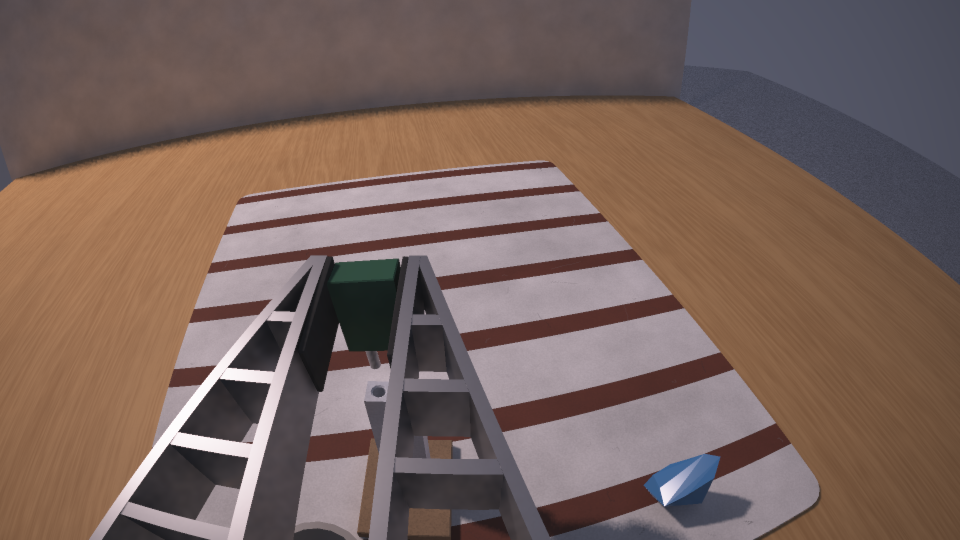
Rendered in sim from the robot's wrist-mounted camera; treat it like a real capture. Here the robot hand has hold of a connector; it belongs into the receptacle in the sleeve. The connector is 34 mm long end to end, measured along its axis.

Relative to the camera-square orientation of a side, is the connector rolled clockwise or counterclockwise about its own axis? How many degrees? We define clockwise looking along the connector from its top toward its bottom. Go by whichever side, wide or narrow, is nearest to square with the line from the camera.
20 degrees clockwise
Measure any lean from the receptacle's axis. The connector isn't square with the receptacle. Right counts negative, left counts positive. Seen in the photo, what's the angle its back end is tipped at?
4°
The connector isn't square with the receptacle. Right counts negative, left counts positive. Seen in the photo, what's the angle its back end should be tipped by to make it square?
-4°
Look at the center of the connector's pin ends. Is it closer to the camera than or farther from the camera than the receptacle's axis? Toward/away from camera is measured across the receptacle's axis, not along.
Farther
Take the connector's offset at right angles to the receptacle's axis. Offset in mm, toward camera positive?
-2.3 mm
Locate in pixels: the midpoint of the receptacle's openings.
[392, 391]
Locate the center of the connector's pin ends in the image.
[389, 364]
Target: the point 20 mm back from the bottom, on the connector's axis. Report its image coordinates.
[374, 312]
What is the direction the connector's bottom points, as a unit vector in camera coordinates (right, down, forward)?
[0.08, 0.83, 0.55]
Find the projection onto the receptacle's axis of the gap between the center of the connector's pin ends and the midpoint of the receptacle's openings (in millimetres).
9.1
